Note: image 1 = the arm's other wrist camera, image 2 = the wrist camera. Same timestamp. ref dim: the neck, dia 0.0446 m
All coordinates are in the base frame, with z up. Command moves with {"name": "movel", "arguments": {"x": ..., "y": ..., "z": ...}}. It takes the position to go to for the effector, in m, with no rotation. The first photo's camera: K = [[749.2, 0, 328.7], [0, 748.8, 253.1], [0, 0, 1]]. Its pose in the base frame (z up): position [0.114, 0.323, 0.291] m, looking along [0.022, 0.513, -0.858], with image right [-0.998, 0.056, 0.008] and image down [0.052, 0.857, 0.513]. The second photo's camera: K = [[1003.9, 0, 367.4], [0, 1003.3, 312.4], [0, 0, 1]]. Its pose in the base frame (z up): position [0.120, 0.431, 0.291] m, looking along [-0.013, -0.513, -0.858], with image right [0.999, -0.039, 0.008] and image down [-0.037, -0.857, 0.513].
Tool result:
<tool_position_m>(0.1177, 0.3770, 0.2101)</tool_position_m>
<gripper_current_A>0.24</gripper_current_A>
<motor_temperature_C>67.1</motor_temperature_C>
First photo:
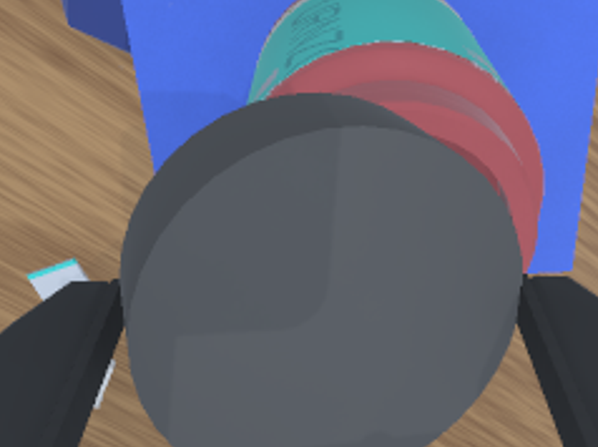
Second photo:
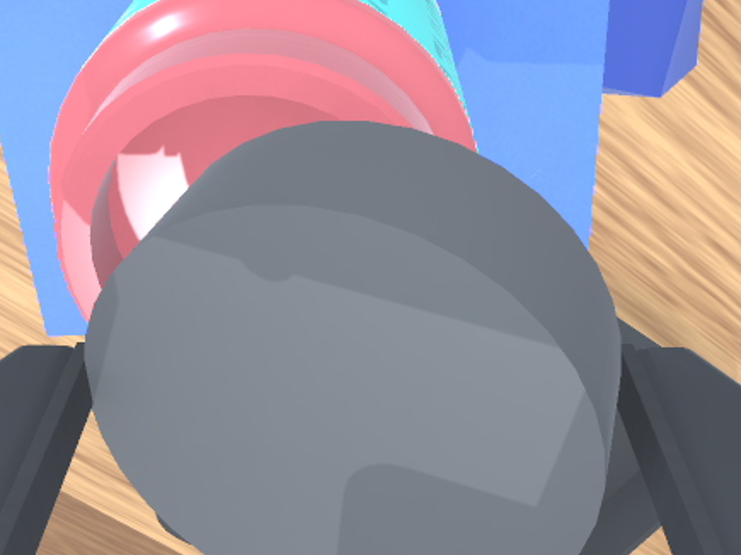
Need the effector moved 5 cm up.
{"name": "movel", "arguments": {"x": 0.1177, "y": 0.3770, "z": 0.2601}}

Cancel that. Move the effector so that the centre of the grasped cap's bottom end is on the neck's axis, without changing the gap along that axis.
{"name": "movel", "arguments": {"x": 0.1047, "y": 0.3809, "z": 0.2101}}
